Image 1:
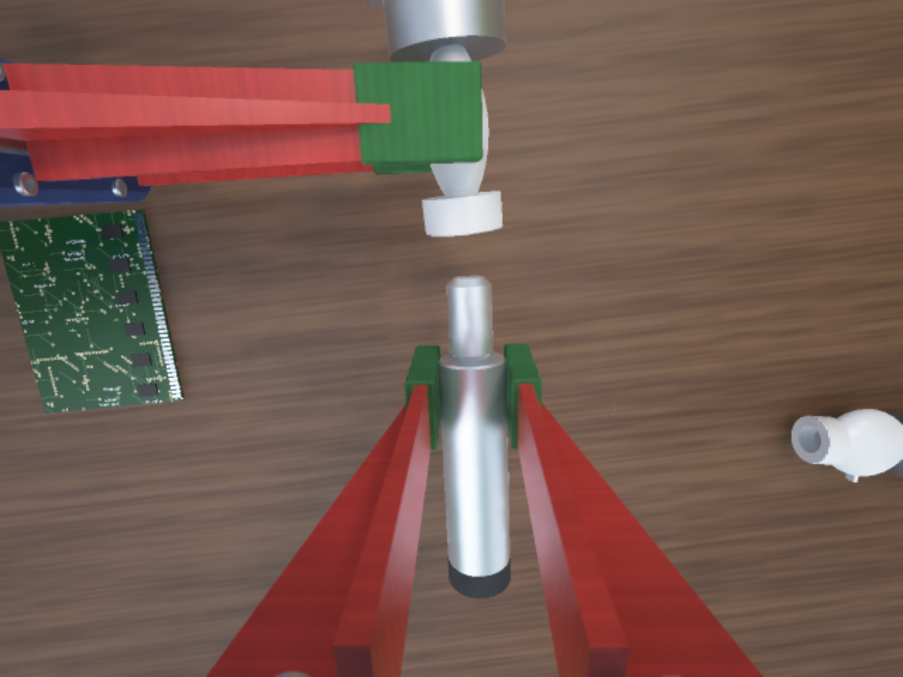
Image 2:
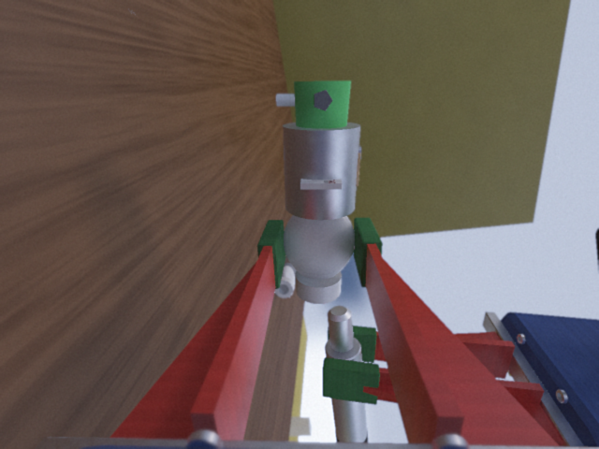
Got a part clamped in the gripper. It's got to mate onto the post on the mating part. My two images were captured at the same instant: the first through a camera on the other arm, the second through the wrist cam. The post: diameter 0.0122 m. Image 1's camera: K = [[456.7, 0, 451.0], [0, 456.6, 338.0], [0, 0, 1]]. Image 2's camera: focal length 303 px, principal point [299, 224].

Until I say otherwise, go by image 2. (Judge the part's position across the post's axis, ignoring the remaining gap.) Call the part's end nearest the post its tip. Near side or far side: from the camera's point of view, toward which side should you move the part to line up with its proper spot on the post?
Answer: Near side
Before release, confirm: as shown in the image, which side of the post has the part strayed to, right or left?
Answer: Left
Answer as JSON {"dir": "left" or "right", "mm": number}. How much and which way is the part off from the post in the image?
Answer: {"dir": "left", "mm": 9}
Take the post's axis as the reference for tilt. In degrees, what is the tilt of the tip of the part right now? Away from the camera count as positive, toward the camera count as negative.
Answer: +4°
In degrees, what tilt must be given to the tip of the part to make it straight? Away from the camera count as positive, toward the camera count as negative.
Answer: -4°
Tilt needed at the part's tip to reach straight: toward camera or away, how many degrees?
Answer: Toward, 4°
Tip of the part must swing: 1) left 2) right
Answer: 2
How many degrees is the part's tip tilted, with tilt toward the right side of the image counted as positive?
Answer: -7°
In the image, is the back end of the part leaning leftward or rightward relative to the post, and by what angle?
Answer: Rightward, 7°
